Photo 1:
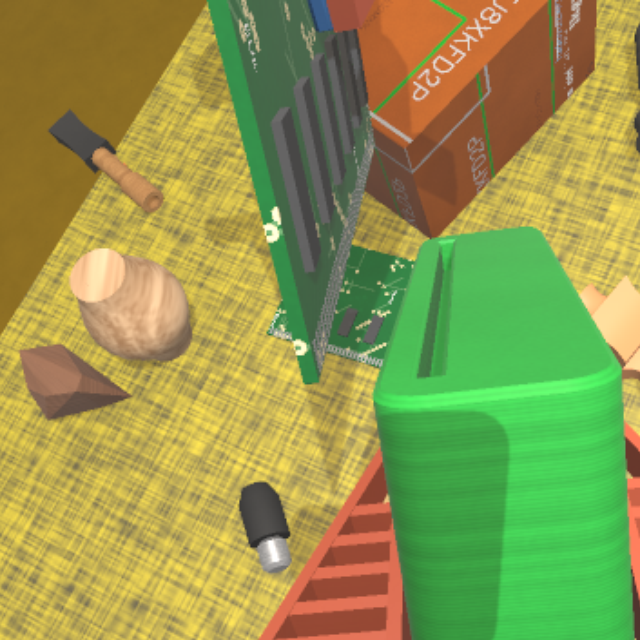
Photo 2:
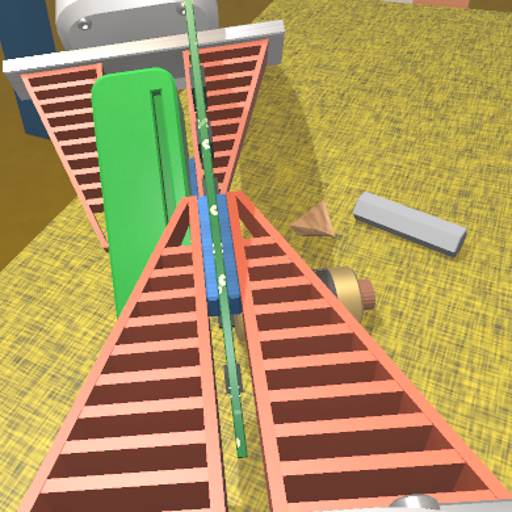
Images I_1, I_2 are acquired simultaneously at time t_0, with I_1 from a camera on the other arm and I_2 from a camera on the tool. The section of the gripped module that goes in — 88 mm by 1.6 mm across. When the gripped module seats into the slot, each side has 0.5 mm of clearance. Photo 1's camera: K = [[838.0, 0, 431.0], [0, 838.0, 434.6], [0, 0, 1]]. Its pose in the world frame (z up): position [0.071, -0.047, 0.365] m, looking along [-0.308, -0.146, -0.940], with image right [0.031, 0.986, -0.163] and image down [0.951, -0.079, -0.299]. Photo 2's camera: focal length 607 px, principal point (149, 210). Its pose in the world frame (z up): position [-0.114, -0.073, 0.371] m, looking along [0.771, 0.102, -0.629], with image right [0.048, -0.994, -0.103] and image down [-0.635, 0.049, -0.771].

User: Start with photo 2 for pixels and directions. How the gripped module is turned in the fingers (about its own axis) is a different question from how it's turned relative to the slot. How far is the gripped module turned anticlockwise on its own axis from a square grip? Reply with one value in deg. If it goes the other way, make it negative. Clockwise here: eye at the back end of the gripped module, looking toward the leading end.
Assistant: 0.0

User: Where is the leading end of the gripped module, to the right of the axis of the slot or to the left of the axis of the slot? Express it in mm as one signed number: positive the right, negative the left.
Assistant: 11.8

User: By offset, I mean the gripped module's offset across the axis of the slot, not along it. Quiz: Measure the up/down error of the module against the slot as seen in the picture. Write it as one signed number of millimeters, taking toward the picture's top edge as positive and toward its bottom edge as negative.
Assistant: +2.1 mm

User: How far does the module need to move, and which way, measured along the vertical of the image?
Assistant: 2.1 mm toward the bottom

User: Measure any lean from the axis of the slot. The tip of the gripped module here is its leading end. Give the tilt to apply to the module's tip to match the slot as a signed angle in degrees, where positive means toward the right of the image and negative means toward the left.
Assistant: -1.6°

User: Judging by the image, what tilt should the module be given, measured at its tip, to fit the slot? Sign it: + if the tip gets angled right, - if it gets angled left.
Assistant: -1.6°

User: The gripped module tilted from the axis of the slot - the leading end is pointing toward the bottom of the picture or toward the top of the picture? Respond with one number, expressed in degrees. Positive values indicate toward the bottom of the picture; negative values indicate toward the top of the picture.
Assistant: 12.6

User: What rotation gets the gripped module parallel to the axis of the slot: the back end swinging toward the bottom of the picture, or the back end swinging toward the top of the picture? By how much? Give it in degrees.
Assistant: Down, 12.6°

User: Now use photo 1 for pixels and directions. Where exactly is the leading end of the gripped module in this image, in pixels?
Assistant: (350, 230)

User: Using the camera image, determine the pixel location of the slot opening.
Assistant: (440, 285)

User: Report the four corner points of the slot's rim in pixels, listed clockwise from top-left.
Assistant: (440, 242), (453, 240), (440, 370), (415, 373)

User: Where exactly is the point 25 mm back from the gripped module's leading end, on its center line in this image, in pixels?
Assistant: (314, 44)

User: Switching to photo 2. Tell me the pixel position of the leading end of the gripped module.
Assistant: (217, 242)

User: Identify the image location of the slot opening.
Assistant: (174, 247)

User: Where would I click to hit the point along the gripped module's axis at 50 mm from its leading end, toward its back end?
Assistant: (211, 196)

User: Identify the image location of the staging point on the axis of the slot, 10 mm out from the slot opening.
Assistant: (172, 249)

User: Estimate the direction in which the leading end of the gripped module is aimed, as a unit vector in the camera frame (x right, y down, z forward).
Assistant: [0.13, 0.22, 0.97]

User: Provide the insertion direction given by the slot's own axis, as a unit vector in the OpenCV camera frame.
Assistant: [0.10, 0.00, 0.99]

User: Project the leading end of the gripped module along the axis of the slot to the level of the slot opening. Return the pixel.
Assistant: (216, 240)

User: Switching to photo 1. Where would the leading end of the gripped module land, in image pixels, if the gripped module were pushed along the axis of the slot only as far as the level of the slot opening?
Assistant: (360, 296)
